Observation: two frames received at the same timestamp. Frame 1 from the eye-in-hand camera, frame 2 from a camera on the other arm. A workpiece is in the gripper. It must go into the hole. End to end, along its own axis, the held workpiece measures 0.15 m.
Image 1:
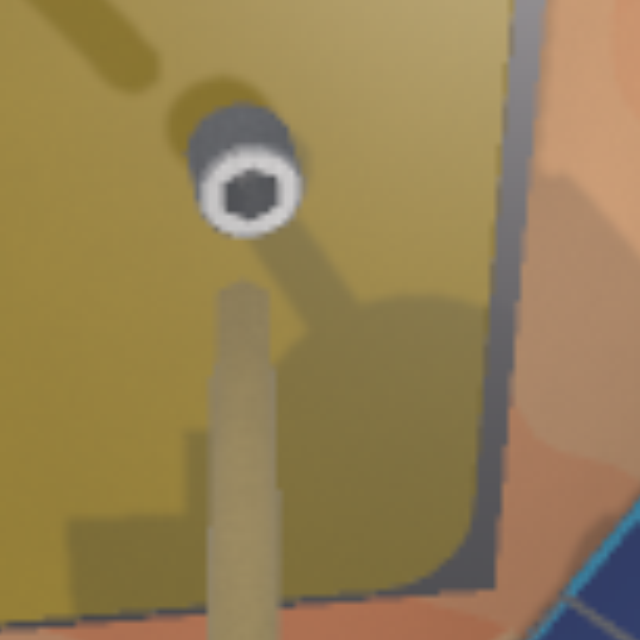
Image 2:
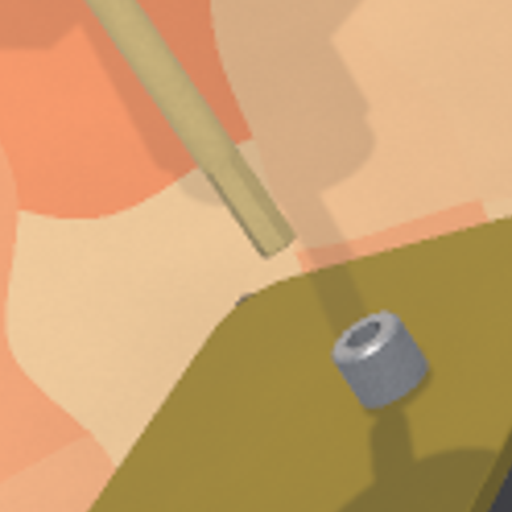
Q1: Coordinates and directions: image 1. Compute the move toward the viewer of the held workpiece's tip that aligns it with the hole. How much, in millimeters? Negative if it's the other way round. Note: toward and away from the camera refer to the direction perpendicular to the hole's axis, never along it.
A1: 0.3
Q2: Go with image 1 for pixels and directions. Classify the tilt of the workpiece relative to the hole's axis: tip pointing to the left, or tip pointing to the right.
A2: Right
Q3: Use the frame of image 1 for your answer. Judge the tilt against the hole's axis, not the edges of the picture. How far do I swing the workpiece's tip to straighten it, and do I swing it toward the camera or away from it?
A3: 9°, toward the camera
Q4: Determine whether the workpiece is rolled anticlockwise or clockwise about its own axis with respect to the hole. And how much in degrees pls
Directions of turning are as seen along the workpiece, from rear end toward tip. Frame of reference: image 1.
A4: Unclear from this view: somewhere between 10 degrees clockwise and 20 degrees anticlockwise. A closer look or another angle would help.
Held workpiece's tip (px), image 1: (243, 303)
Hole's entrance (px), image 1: (251, 194)
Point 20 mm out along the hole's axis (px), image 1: (295, 363)
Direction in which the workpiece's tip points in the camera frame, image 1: [0.00, -0.53, 0.85]
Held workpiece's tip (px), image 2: (279, 247)
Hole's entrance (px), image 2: (363, 335)
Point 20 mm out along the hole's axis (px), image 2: (256, 170)
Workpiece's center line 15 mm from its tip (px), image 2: (191, 118)
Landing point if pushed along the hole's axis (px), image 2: (343, 344)
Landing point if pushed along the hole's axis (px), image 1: (219, 206)
